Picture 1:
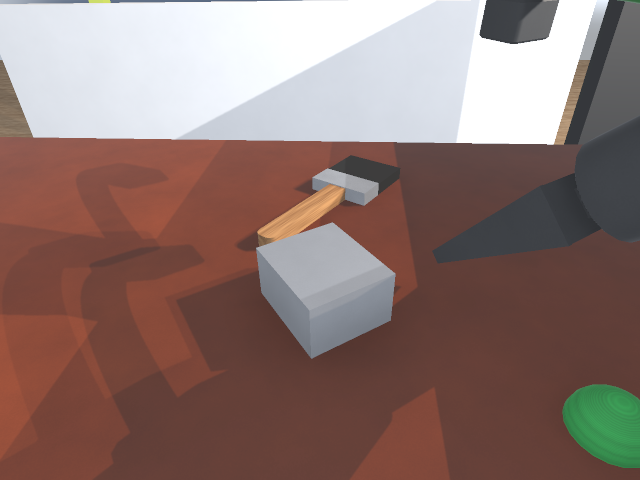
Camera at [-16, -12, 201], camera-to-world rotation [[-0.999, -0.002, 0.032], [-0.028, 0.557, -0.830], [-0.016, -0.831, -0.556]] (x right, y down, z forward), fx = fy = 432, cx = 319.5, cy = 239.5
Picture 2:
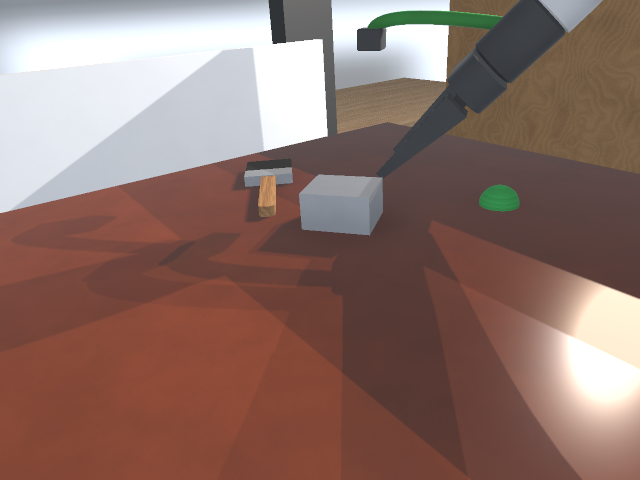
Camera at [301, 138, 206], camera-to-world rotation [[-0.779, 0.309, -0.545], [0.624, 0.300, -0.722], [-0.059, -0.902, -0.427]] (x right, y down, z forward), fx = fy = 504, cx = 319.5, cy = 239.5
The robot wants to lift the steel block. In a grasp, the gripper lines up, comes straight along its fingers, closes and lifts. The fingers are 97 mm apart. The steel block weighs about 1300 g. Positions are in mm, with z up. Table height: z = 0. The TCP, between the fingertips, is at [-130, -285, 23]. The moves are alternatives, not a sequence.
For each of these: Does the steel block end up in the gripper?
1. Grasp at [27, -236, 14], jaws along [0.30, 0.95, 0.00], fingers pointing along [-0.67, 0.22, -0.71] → No.
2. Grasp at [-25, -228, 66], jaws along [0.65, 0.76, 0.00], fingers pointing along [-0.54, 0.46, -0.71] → No.
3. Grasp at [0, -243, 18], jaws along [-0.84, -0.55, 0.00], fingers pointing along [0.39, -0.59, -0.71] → Yes.
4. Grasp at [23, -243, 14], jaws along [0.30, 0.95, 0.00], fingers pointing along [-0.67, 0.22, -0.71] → No.
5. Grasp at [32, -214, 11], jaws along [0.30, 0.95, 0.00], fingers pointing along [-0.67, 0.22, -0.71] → No.
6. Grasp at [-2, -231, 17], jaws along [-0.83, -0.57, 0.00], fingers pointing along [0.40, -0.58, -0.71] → Yes.
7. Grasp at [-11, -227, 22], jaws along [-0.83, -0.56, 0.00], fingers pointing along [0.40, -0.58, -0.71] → Yes.
